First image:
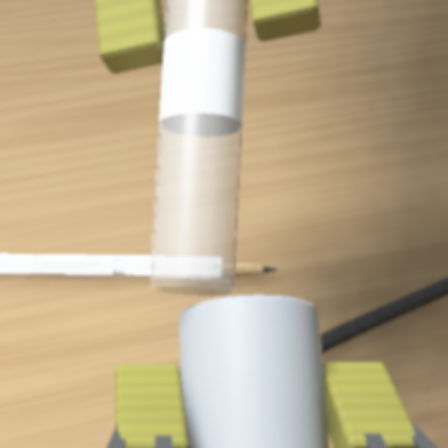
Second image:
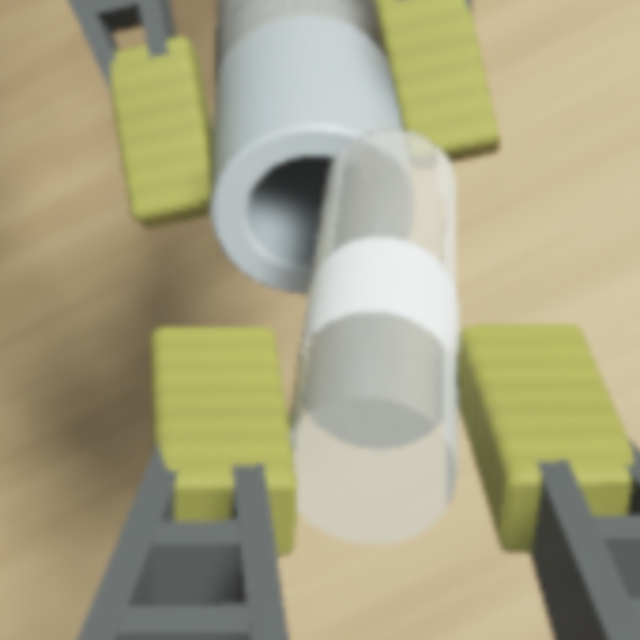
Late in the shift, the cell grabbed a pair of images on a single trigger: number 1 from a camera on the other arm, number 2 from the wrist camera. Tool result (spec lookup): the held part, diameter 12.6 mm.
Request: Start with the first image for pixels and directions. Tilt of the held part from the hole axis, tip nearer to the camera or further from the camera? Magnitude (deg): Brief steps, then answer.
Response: Tip at (191, 291)
30 mm back along its center line: (202, 98)
If it were straight, that would be at (185, 111)
The difference has a component of 14.1 px nearer to the camera
At about 2.99 px/mm, that's 14.1 / 2.99 = 4.7 mm
Its back end leans asin(4.7 / 30) = 9° that way, so its tip points further from the camera
So: 9 degrees further
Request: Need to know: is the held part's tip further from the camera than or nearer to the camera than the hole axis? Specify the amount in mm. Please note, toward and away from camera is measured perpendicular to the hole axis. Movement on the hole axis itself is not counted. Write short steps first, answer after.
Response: The first image: tip at (191, 291), hole at (247, 313)
The second image: tip at (391, 183), hole at (313, 214)
Let g be the gap along the axis, d the offset away from the first image's camera, and s the offset to the right in the first image
s ≈ -8.2 mm
In the first image it looks 3.7 mm out along the axis: 0.97 g - 0.25 d - 0.01 s = 3.7
In the second image it looks -2.5 mm out along the axis: 0.55 g + 0.83 d + 0.05 s = -2.5
Solving: g = 2.6 mm, d = -4.3 mm
So: 4.3 mm nearer
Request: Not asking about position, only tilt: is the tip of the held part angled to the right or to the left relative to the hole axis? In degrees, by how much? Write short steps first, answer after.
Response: Tip at (191, 291)
30 mm back along its center line: (202, 98)
If it were straight, that would be at (185, 111)
The difference has a component of 17.9 px to the right
At about 6.37 px/mm, that's 17.9 / 6.37 = 2.8 mm
Its back end leans asin(2.8 / 30) = 5° that way, so its tip points to the left
So: 5 degrees left
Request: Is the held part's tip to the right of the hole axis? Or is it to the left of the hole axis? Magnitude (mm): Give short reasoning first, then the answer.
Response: Tip at (191, 291), hole at (247, 313)
Gap along the axis ≈ 2.7 mm
Pushed straight in, it lands at (192, 308)
Its miss has a component of 54.9 px to the left
Scale that way ≈ 6.68 px/mm
Offset = 54.9 / 6.68 = 8.2 mm
So: 8.2 mm left
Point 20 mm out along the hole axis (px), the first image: (240, 191)
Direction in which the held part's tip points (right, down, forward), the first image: [-0.07, 0.99, -0.15]
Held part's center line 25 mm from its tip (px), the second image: (382, 300)
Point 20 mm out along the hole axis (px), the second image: (321, 332)
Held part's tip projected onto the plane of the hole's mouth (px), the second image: (389, 169)
